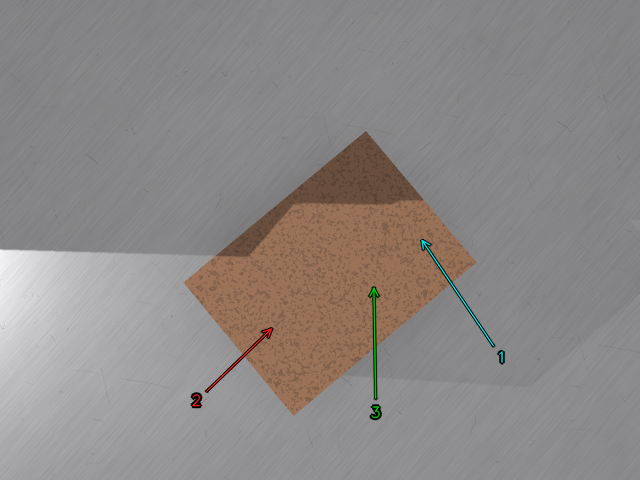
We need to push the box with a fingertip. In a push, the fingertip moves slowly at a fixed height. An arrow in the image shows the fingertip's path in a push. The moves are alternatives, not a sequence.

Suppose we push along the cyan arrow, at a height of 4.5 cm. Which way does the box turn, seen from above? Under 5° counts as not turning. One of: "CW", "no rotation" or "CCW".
CCW

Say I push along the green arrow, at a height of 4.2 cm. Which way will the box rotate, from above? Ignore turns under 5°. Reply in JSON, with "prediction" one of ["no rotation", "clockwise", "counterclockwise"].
{"prediction": "counterclockwise"}

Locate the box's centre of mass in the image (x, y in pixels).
(328, 270)
